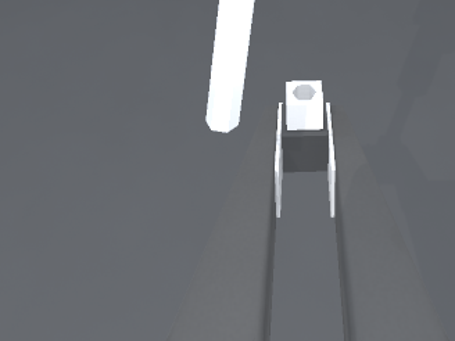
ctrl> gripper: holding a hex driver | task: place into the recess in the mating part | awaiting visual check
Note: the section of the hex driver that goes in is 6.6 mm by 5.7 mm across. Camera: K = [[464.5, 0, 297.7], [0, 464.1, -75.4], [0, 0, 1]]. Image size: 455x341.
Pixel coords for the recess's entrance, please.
(304, 92)
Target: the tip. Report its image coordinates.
(221, 124)
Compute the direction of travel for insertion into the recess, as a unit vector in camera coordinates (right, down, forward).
[0.01, 0.92, 0.38]
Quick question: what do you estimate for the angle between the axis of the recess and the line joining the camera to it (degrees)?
48 degrees
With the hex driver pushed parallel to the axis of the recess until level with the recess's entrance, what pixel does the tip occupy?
(228, 193)
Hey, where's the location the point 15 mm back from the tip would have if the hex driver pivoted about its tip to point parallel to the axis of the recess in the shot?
(215, 63)
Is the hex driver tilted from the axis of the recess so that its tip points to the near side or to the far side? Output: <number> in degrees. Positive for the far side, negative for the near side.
-13
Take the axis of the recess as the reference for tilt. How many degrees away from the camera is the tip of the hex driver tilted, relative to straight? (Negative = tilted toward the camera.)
-13°
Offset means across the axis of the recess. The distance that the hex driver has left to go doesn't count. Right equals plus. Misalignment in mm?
-19.3 mm
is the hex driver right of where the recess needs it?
no
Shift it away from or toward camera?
Away
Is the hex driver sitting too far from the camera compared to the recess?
No
